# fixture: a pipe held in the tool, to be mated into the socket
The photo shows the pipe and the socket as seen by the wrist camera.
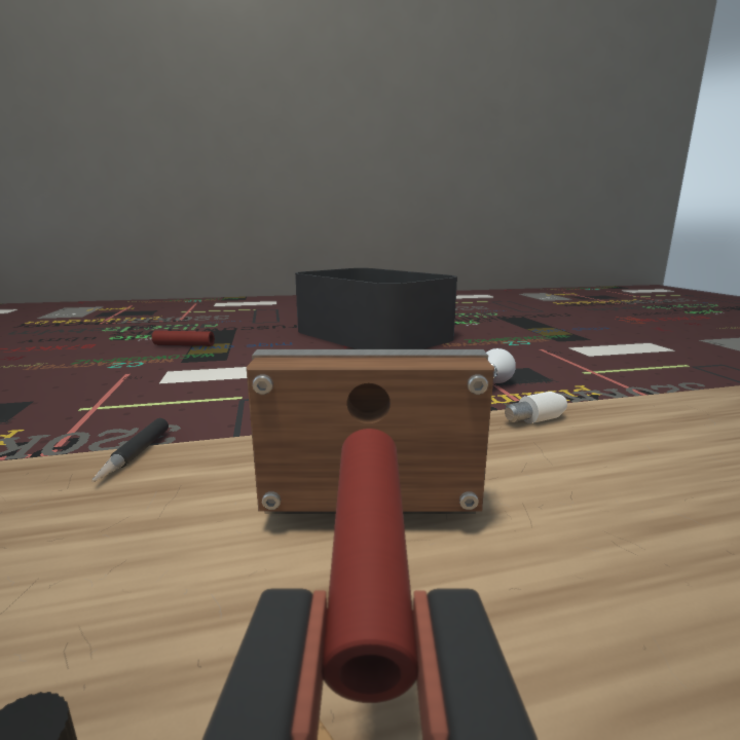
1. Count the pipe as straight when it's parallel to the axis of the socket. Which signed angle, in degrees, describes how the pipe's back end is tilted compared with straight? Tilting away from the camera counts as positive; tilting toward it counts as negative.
+7°

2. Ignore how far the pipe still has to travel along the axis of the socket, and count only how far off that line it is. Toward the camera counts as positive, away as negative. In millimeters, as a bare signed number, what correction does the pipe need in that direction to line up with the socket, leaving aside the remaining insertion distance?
-1.3

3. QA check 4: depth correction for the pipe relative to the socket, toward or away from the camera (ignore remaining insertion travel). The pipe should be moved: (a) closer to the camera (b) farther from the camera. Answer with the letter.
b
